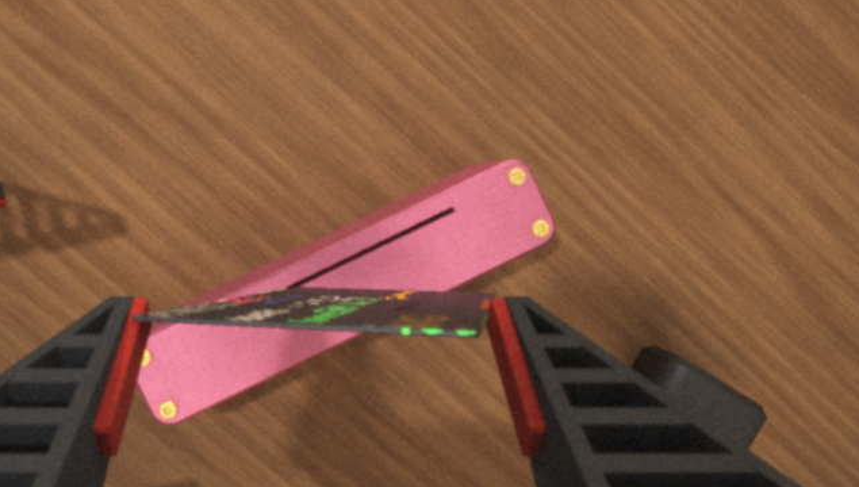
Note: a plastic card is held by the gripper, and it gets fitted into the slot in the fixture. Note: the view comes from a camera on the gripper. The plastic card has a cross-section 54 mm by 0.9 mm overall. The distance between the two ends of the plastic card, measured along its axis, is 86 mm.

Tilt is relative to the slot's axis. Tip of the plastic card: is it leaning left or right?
Right.
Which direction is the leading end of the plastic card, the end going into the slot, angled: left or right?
right
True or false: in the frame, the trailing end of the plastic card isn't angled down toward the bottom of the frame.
True
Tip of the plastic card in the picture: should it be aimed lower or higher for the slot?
higher
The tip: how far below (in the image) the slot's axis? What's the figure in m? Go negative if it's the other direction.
0.0098
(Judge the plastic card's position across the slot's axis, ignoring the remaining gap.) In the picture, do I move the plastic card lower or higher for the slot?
Move it higher in the picture.
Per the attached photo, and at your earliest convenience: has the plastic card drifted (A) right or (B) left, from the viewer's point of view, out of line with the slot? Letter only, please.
A
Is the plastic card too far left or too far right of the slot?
right
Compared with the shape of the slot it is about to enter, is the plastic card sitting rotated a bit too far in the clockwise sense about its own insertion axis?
Yes
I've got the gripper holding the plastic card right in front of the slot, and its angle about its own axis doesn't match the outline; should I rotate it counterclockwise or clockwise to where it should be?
Rotate it 26° counterclockwise.
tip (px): [392, 291]
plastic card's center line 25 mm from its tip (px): [373, 297]
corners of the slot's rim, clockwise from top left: [288, 286], [450, 208], [452, 212], [291, 290]
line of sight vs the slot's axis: 10°
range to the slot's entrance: 20.3 cm
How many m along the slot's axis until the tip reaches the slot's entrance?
Can't tell exactly from nearly end-on: probably 0.0080 to 0.0290 m. A look from the side would help.
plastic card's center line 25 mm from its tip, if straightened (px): [410, 307]
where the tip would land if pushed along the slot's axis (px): [381, 282]
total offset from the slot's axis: 0.0103 m
